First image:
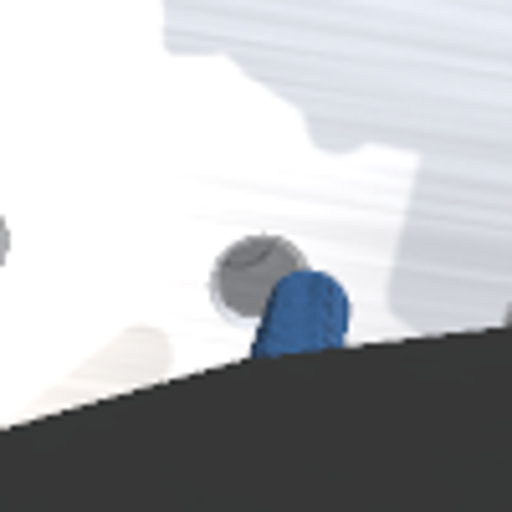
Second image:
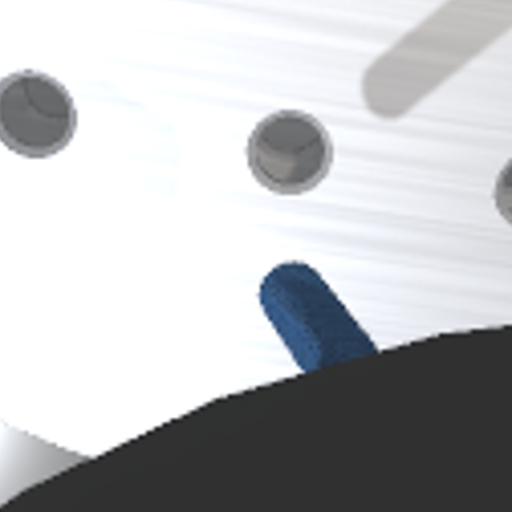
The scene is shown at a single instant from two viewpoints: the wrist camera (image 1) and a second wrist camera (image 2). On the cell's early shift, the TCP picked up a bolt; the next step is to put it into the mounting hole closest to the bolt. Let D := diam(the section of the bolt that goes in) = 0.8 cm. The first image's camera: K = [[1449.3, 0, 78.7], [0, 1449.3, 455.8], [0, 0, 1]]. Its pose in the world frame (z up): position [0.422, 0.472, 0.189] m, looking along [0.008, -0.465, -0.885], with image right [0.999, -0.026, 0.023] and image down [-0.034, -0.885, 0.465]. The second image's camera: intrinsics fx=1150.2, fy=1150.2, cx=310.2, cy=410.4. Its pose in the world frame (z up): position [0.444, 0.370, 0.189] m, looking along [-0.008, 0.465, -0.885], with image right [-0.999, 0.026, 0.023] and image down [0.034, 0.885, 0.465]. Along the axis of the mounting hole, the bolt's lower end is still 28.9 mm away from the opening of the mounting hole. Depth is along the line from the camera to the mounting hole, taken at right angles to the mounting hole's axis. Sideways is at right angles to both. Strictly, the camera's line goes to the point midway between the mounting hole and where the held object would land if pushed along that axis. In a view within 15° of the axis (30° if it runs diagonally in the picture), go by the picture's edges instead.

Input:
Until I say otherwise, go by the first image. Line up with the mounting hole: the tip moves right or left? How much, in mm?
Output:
left, 3.7 mm

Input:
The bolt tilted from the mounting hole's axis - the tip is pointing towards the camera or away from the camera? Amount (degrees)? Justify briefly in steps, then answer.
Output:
Tip at (308, 307)
10 mm back along its center line: (297, 348)
If it were straight, that would be at (327, 350)
The difference has a component of 11.2 px towards the camera
At about 10.23 px/mm, that's 11.2 / 10.23 = 1.1 mm
Its tail end leans asin(1.1 / 10) = 6° that way, so its tip points away from the camera
=> away, 6 degrees

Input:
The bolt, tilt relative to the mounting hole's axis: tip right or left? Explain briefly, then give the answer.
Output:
Tip at (308, 307)
10 mm back along its center line: (297, 348)
If it were straight, that would be at (327, 350)
The difference has a component of 26.7 px left
At about 11.52 px/mm, that's 26.7 / 11.52 = 2.3 mm
Its tail end leans asin(2.3 / 10) = 13° that way, so its tip points right
=> right

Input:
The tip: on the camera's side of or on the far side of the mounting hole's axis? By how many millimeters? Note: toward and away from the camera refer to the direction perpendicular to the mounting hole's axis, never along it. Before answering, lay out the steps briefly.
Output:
The first image: tip at (308, 307), mounting hole at (260, 283)
The second image: tip at (289, 291), mounting hole at (289, 153)
Let g be the gap along the axis, d the offset away from the first image's camera, and s the offset to the right in the first image
s ≈ 3.7 mm
In the first image it looks 3.8 mm out along the axis: 0.38 g + 0.92 d - 0.03 s = 3.8
In the second image it looks 15.9 mm out along the axis: 0.26 g - 0.89 d + 0.37 s = 15.9
Solving: g = 29.2 mm, d = -7.8 mm
=> camera's side, 7.8 mm
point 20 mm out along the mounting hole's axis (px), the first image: (285, 353)
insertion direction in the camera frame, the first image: [-0.02, -0.46, 0.89]
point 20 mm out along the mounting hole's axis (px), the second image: (290, 197)
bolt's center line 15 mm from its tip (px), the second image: (326, 342)
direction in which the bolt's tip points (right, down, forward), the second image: [-0.28, -0.45, 0.85]
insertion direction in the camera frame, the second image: [-0.02, -0.46, 0.89]
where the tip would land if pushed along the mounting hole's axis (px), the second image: (288, 214)
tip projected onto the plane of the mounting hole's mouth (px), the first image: (266, 210)
